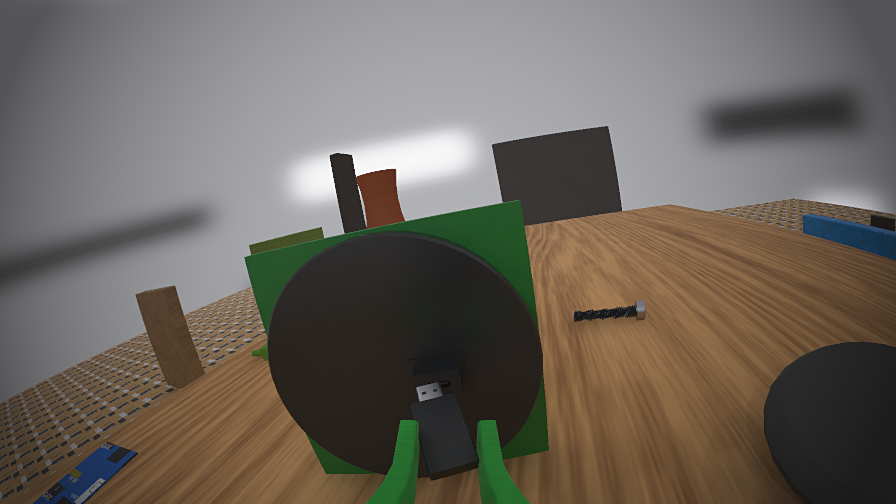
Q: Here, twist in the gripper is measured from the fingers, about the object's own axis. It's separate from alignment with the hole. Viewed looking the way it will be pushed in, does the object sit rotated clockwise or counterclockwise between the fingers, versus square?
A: counterclockwise
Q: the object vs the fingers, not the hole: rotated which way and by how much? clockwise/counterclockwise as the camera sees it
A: counterclockwise, 5°
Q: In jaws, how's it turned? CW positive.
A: -5°
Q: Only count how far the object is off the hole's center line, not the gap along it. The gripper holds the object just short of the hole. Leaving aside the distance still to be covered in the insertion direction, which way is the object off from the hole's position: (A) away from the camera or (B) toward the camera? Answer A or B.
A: B
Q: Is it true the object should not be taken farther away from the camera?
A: No
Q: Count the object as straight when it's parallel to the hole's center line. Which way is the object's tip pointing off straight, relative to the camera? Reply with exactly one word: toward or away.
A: toward
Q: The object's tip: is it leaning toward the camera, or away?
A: toward
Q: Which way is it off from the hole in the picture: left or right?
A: Left
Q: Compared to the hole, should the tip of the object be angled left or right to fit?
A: Right.
